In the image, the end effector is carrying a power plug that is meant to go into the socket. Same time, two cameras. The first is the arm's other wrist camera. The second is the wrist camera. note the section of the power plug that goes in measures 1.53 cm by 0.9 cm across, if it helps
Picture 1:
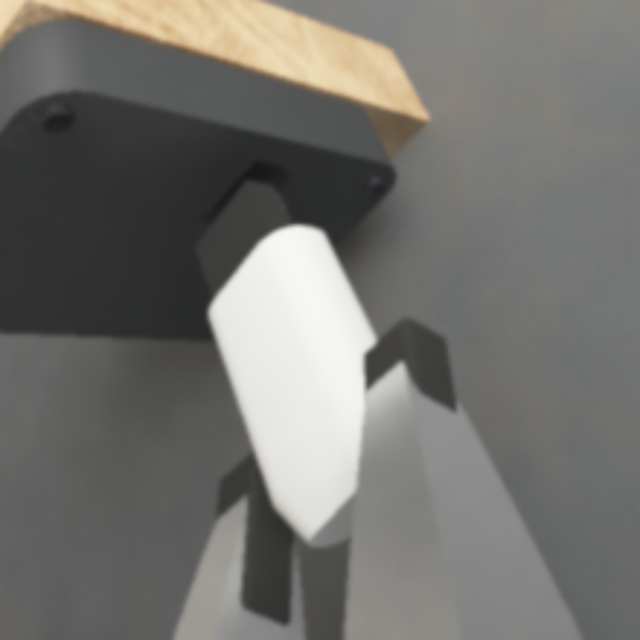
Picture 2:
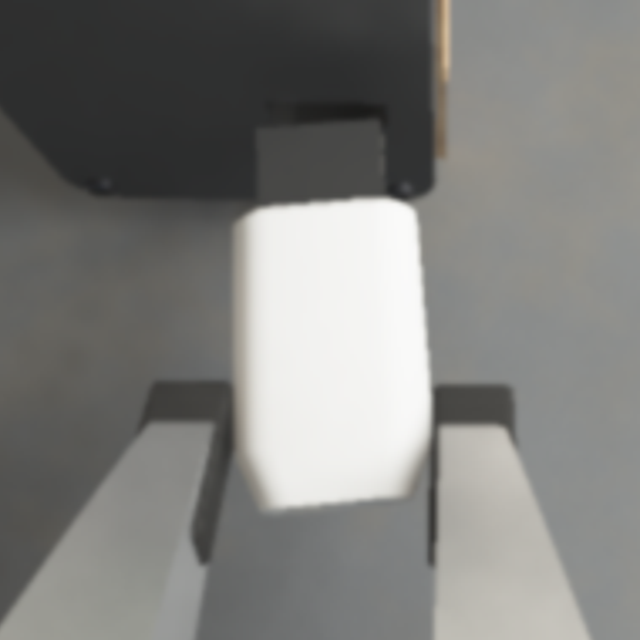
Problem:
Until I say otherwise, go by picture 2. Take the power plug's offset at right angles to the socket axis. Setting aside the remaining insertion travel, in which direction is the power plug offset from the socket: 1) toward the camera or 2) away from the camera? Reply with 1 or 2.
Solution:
1

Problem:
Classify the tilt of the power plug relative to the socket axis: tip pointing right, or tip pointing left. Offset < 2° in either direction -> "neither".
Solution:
left

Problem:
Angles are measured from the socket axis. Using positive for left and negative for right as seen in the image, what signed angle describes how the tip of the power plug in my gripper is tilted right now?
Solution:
6°

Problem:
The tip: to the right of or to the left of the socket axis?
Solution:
left

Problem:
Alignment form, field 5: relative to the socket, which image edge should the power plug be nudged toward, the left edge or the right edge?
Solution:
Right edge
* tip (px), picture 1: (241, 216)
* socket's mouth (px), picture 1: (250, 195)
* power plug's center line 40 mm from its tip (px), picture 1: (343, 459)
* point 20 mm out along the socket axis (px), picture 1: (285, 303)
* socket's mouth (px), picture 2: (329, 119)
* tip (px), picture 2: (322, 138)
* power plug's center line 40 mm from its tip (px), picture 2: (335, 452)
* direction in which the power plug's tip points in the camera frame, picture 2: [-0.10, -0.92, 0.38]
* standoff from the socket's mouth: 4.5 mm
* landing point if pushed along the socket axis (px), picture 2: (324, 107)
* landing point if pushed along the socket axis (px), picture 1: (234, 193)
